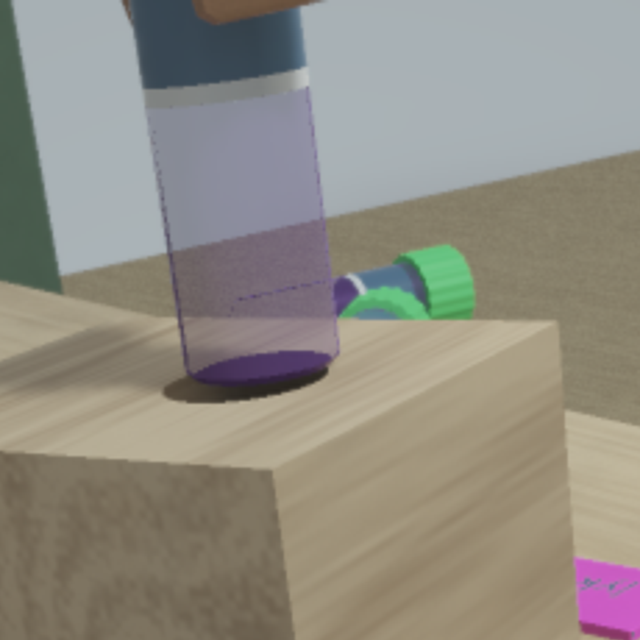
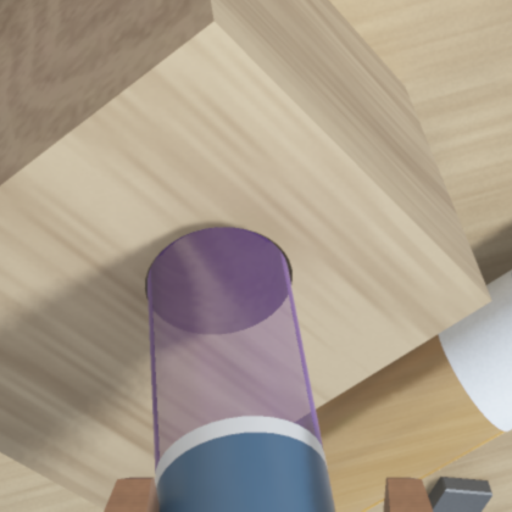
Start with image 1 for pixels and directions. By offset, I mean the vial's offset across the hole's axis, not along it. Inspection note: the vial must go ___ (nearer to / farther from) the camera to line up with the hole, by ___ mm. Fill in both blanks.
Nearer to, 1 mm
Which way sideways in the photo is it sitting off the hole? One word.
right
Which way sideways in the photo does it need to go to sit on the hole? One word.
left
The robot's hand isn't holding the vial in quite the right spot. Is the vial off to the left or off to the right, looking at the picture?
It's off to the right.
